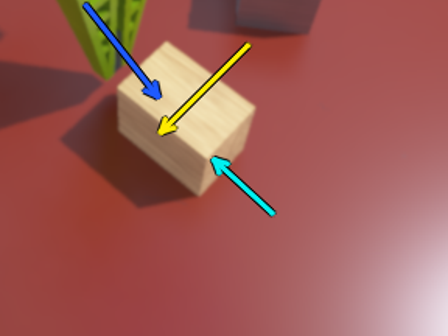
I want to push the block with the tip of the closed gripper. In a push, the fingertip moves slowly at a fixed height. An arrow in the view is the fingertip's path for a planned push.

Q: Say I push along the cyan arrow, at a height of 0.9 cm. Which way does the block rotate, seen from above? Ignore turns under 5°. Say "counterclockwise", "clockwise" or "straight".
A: straight
